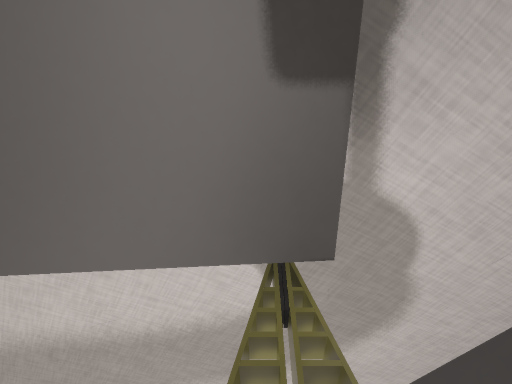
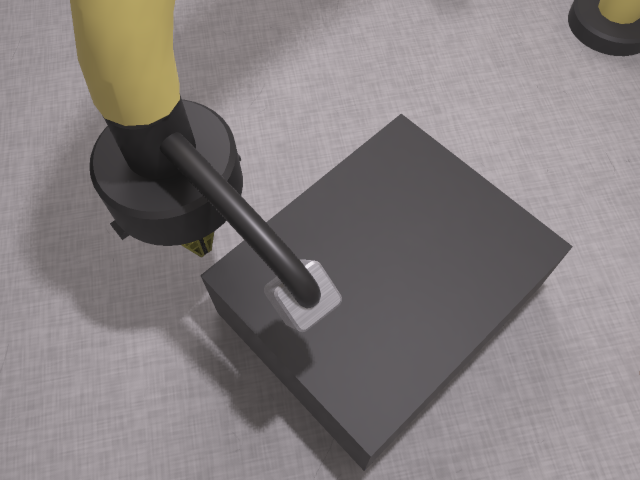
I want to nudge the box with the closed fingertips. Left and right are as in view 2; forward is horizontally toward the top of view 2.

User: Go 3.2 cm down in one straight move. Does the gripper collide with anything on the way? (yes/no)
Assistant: no
